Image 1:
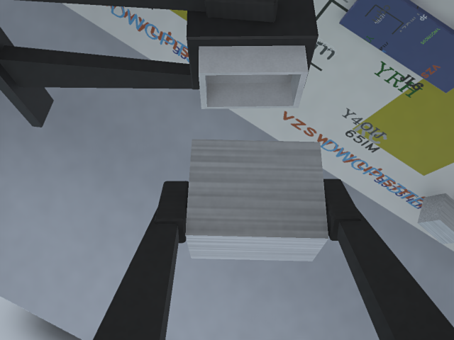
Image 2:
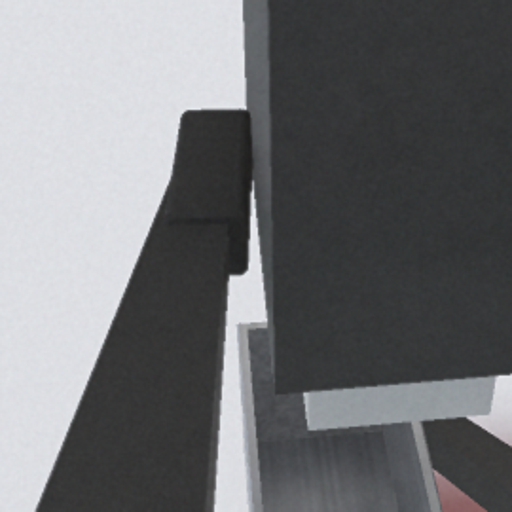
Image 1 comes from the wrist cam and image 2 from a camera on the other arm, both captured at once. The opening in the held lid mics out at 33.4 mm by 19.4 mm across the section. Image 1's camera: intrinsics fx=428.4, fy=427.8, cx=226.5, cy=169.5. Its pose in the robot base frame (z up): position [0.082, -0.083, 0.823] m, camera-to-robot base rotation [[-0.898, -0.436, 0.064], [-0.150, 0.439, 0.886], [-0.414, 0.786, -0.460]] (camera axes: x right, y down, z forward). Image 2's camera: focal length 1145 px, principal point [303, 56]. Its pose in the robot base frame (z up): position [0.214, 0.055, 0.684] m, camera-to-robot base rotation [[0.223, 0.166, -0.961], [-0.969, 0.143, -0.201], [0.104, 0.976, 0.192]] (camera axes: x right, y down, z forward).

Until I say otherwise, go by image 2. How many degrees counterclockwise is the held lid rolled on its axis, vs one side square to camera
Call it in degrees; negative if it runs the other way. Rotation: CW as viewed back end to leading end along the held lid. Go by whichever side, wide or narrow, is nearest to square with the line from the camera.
-8
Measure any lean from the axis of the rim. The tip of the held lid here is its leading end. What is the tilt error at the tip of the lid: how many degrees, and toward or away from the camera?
2° away from the camera
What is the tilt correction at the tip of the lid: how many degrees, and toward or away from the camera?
2° toward the camera
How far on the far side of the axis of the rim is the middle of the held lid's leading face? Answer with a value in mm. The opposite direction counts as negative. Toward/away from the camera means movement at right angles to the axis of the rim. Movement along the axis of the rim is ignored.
-1
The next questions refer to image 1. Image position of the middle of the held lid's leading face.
[253, 158]
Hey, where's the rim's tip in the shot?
[251, 91]
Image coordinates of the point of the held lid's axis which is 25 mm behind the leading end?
[253, 237]
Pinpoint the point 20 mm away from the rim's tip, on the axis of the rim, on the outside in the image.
[254, 146]
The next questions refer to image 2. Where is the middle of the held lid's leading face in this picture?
[333, 423]
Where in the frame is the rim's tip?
[374, 300]
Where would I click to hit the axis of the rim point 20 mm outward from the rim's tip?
[368, 410]
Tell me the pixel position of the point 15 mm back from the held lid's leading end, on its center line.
[332, 497]
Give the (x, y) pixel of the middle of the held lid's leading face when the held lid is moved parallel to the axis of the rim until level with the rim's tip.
[337, 304]
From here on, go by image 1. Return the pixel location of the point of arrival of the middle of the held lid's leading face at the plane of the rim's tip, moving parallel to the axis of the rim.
[250, 99]
